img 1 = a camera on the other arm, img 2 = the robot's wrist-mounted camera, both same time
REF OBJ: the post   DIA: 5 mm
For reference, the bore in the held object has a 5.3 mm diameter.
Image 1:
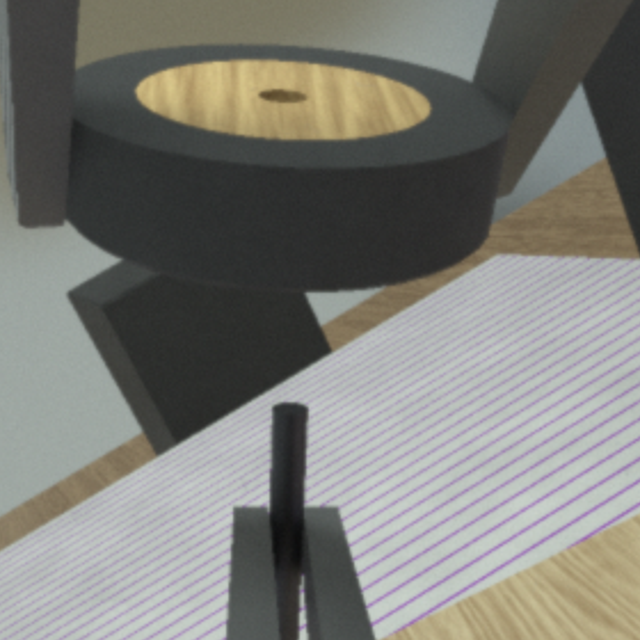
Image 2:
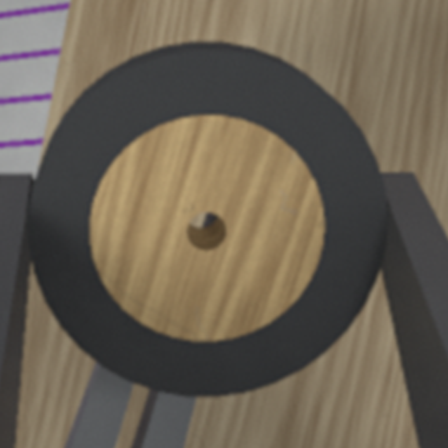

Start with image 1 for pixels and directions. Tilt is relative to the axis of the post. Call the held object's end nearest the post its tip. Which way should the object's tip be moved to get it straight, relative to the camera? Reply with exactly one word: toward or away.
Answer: toward
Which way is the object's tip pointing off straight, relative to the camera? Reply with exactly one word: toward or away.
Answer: away
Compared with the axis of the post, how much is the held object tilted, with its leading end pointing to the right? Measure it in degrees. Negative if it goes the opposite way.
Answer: -3.1
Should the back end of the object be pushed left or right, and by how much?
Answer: Left, 3.1°
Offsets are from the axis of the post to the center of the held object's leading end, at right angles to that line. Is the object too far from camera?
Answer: No
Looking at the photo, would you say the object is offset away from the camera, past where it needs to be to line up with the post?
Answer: No
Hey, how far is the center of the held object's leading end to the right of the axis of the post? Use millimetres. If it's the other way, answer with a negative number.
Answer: -2.6
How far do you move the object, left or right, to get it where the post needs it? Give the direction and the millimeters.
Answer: 2.6 mm right
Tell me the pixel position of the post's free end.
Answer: [290, 408]
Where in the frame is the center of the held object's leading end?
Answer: [274, 209]
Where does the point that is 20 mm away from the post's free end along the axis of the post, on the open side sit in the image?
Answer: [295, 257]
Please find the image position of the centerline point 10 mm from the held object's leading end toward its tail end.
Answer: [281, 116]
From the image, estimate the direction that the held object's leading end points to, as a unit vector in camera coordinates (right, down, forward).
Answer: [-0.04, 0.79, 0.61]
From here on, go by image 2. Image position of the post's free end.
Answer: [231, 129]
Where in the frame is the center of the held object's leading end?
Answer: [201, 209]
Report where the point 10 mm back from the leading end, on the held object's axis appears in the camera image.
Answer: [205, 227]
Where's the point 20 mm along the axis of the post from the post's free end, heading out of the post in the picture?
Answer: [243, 131]
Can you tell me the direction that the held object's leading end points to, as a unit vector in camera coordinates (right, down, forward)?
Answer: [0.03, -0.28, 0.96]
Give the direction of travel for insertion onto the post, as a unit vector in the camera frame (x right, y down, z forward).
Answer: [0.03, -0.13, 0.99]
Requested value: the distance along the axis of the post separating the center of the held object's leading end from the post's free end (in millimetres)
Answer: 28.2 mm
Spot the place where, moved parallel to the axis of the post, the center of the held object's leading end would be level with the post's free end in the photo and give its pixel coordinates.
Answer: [190, 195]
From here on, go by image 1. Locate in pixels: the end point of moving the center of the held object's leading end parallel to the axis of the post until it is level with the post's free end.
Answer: [268, 442]
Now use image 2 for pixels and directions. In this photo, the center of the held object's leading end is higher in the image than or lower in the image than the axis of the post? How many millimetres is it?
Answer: lower, 11.0 mm
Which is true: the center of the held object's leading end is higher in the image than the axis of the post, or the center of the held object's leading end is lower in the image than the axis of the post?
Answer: lower
